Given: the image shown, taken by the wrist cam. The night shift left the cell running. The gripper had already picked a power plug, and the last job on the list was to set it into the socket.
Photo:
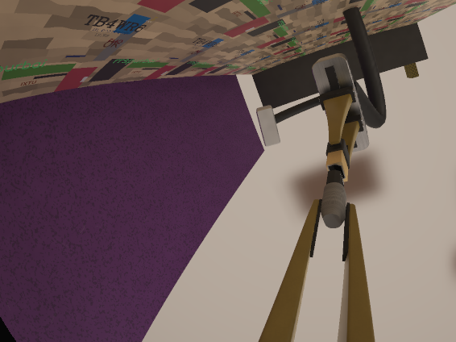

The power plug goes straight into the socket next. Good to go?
Yes. It's lined up and straight, so guide it straight in.
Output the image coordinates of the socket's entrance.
(336, 173)
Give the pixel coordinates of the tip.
(336, 177)
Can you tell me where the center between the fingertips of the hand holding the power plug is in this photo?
(333, 205)
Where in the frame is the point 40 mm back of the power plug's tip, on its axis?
(332, 216)
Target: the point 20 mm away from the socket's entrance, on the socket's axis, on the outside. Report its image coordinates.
(335, 189)
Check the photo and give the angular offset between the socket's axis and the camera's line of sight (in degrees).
35 degrees
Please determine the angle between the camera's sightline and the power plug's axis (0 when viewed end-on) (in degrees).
36 degrees
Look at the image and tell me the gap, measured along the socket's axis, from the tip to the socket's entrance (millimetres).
5.9 mm
